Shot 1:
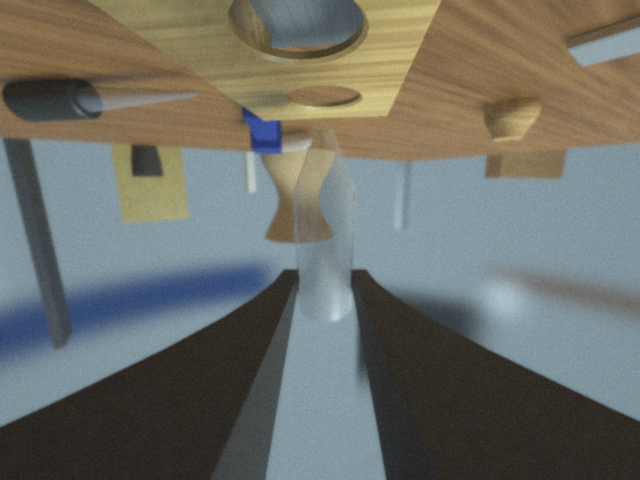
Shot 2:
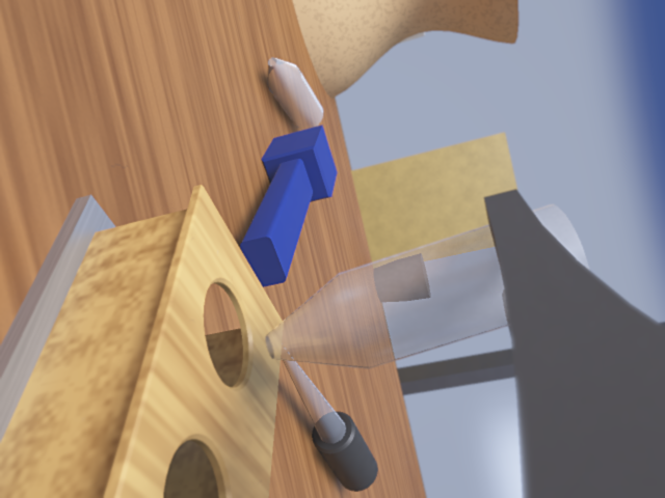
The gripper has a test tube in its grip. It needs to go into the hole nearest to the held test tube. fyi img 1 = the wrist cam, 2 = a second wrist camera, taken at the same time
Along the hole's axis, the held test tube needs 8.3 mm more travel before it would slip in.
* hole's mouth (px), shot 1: (323, 99)
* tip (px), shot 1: (324, 129)
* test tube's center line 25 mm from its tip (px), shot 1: (324, 227)
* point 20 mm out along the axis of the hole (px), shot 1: (323, 179)
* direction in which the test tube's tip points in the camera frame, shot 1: [-0.01, -0.93, -0.37]
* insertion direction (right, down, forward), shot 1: [-0.01, -0.98, -0.21]
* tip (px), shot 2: (269, 347)
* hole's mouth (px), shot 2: (230, 333)
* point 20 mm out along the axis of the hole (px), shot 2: (338, 311)
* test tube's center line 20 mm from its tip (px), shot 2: (384, 310)
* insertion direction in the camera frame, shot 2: [-0.95, 0.21, 0.21]
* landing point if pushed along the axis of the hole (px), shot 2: (224, 355)
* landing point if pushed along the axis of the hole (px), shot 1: (324, 92)

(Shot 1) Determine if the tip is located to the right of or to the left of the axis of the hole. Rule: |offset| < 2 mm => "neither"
neither

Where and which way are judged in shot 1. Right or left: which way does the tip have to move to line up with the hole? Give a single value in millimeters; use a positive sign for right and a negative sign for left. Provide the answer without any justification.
-0.2

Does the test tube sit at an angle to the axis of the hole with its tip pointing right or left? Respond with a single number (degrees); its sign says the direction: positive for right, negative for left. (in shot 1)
0

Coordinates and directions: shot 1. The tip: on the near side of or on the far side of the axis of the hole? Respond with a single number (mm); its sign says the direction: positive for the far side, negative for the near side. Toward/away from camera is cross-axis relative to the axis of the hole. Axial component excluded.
-5.5

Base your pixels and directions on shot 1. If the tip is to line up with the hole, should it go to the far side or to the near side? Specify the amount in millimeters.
5.5 mm to the far side

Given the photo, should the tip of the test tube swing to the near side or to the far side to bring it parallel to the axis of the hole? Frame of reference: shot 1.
far side

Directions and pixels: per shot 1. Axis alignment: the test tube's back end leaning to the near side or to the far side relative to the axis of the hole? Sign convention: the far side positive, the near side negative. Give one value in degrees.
9

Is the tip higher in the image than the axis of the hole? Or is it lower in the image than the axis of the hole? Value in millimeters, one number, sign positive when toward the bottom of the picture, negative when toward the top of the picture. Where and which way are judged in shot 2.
3.6

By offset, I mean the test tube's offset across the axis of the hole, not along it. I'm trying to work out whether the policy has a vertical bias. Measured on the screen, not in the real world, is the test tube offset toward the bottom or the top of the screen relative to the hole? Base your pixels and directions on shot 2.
Bottom
